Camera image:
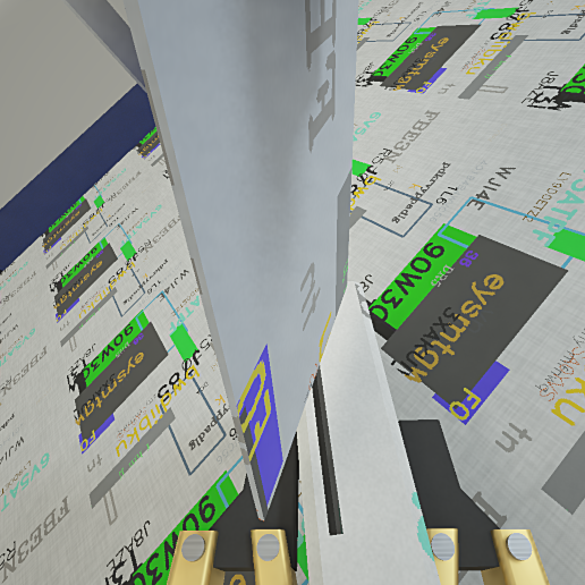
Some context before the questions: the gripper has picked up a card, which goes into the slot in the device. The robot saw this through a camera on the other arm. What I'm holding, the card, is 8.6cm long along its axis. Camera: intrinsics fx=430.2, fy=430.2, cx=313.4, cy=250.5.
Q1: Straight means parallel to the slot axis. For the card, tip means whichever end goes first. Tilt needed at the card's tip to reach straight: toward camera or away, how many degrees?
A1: Away, 3.5°

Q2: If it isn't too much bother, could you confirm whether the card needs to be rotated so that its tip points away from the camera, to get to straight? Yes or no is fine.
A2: Yes

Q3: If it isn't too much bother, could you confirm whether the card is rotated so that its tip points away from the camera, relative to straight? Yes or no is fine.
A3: No

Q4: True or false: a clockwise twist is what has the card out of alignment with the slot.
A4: True

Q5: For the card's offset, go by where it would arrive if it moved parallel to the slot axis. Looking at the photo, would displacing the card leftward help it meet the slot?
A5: No

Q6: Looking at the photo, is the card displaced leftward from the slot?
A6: Yes

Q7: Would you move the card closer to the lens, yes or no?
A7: No
